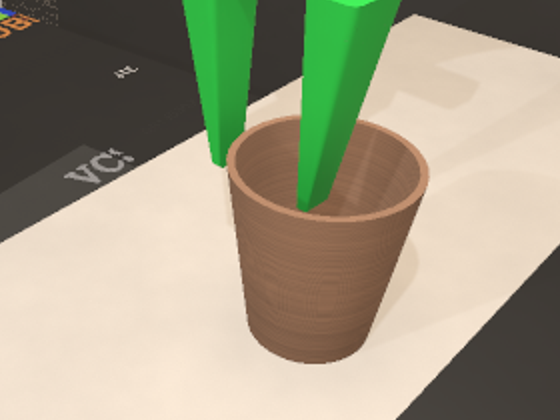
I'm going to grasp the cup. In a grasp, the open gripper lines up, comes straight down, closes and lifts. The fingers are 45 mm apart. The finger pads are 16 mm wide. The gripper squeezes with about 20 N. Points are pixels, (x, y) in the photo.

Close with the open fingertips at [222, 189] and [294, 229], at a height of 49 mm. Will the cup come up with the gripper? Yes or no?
Yes
